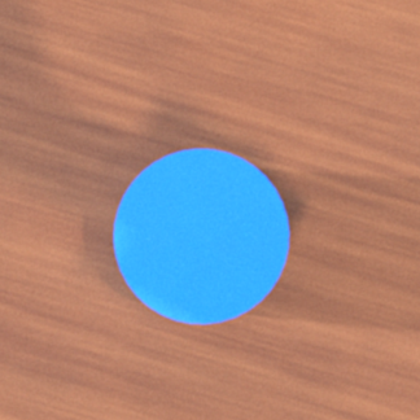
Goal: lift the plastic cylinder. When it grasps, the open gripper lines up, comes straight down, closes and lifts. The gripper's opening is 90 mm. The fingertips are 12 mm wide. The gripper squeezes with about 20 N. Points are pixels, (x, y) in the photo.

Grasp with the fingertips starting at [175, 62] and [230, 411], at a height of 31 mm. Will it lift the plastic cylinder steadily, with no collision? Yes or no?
Yes
